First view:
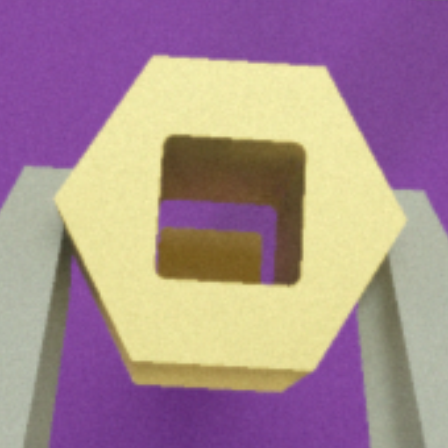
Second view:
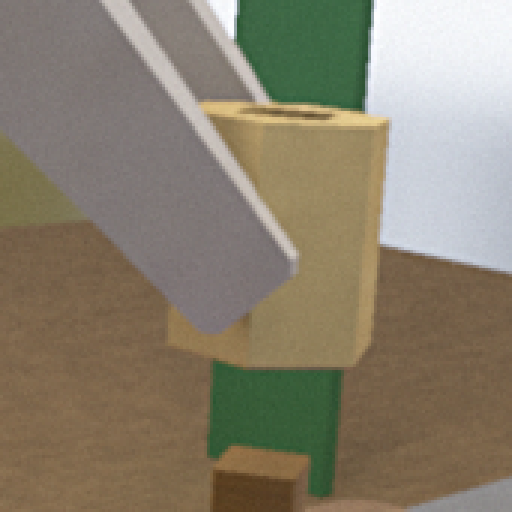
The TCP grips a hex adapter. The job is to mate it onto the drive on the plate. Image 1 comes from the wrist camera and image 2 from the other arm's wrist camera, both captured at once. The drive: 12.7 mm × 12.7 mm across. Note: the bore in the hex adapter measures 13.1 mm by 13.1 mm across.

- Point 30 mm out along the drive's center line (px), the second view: (276, 264)
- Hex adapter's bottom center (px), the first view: (214, 261)
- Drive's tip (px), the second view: (262, 462)
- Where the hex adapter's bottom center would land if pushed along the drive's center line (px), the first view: (208, 281)
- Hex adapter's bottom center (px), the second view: (270, 345)
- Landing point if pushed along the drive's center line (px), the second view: (262, 462)
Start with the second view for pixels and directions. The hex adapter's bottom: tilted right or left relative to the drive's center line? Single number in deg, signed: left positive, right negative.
0
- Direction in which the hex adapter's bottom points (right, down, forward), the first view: [-0.07, 0.28, 0.96]
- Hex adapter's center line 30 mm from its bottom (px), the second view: (285, 140)
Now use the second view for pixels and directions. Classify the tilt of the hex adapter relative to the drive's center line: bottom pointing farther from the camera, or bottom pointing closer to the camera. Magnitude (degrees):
0°
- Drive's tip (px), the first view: (208, 281)
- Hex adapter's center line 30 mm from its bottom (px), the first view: (229, 216)
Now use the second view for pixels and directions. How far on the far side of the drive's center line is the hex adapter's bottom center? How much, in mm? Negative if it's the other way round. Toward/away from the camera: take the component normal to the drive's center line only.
0.0
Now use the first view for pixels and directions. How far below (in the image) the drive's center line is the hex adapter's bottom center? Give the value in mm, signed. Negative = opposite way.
0.0
